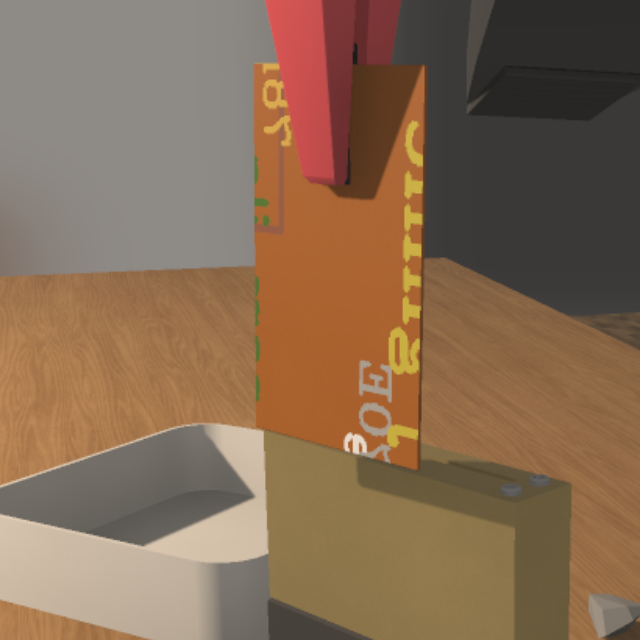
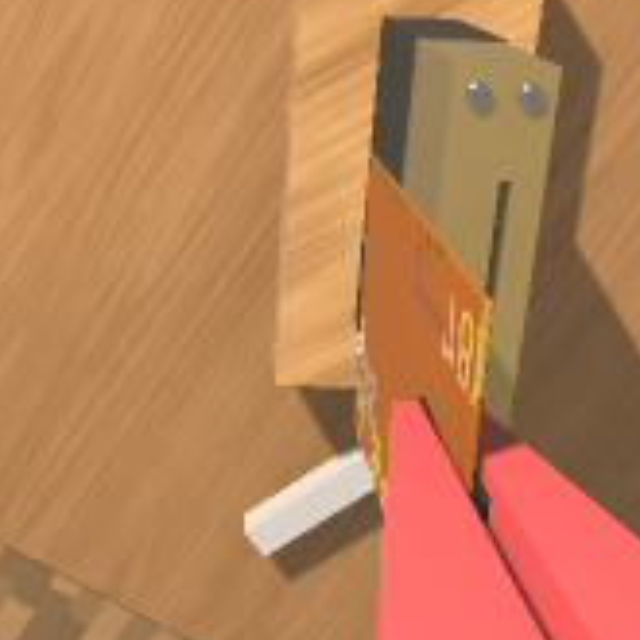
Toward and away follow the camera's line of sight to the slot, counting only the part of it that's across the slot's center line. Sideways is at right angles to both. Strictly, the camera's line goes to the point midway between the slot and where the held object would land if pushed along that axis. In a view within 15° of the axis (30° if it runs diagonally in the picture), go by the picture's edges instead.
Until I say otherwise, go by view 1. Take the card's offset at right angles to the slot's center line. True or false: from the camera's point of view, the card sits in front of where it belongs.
True
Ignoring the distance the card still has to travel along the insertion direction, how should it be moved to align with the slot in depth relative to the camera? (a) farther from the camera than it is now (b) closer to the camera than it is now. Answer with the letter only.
a
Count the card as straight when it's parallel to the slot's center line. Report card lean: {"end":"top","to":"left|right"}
{"end":"top","to":"right"}
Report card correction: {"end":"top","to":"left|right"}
{"end":"top","to":"left"}
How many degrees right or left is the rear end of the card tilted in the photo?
2° right.
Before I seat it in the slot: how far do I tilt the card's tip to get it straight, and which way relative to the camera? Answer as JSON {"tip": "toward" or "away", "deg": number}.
{"tip": "away", "deg": 2}
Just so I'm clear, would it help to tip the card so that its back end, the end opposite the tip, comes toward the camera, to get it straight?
Yes
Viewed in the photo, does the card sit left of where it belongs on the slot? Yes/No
Yes
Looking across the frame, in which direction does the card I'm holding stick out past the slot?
To the left.
